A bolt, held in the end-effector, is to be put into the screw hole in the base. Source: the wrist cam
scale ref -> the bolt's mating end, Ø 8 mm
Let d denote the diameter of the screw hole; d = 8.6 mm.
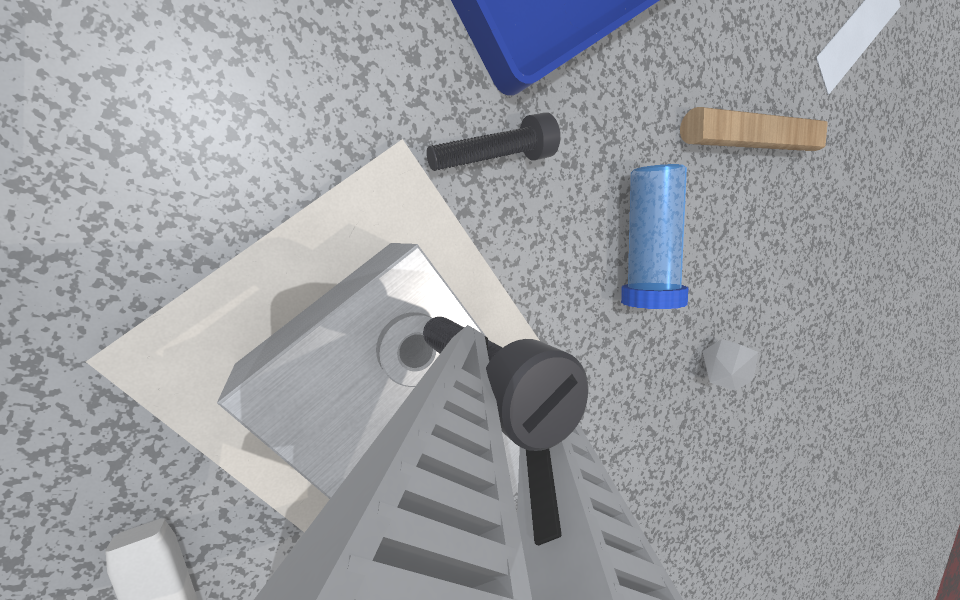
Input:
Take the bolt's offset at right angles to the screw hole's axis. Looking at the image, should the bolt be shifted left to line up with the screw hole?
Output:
Yes
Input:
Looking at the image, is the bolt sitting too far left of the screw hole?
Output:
No
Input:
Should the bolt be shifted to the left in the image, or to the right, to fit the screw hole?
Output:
It should be shifted to the left.
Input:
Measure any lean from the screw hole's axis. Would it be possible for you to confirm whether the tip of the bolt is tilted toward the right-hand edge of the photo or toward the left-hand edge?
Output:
It is tilted toward the left-hand edge.
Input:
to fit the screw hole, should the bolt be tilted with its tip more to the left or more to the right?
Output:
right
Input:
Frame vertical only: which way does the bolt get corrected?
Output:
Toward the bottom
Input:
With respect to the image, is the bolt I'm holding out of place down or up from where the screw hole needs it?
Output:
up
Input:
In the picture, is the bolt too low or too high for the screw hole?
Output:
It's too high in the picture.
